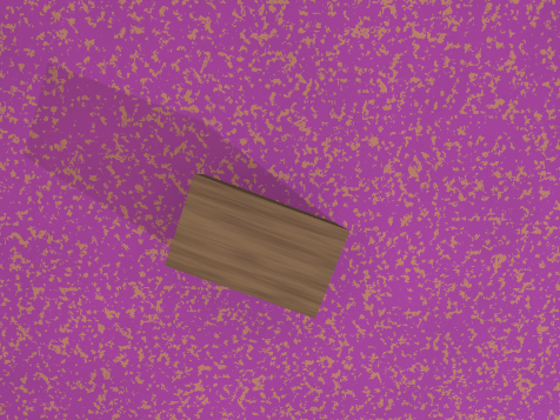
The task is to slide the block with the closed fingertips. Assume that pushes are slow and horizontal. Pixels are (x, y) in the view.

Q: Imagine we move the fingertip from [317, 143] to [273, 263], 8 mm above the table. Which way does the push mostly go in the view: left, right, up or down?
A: down

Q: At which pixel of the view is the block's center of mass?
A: [257, 242]

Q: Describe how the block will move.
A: It slides, and turns clockwise by about 40° (seen from above).
